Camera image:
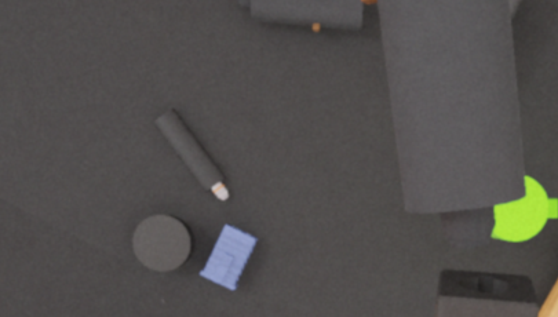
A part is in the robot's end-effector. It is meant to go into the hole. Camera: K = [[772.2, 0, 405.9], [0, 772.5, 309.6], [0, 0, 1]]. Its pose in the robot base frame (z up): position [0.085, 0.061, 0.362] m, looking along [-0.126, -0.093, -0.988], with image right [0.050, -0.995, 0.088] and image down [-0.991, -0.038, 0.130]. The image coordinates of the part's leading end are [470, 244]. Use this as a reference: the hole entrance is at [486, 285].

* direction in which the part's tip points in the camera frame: [0.13, 0.95, 0.28]
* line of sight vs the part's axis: 78 degrees
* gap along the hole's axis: 4.8 mm
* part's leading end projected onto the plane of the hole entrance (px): [467, 278]
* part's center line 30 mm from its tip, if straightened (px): [491, 10]
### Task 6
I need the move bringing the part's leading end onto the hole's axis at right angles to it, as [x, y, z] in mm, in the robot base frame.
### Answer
[-0.5, -2.1, 3.1]
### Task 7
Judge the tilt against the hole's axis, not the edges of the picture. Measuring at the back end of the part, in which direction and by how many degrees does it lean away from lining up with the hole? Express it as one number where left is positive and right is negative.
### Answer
+11°
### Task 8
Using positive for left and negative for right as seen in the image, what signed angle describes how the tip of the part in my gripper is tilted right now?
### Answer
-11°
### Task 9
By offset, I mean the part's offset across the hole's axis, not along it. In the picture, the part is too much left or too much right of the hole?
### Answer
Too much left
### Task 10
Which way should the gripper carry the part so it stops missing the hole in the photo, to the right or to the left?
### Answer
It should carry it to the right.
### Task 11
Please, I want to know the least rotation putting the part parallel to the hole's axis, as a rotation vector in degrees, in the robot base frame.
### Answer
[2, -1, -11]
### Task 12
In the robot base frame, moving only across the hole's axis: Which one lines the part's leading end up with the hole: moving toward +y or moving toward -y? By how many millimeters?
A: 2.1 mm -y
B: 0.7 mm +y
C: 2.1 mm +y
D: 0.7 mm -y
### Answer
A
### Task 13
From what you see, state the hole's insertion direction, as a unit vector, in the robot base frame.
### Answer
[-0.99, 0.00, -0.17]
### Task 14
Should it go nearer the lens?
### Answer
Yes
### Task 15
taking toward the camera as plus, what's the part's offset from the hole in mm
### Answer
-2.7 mm
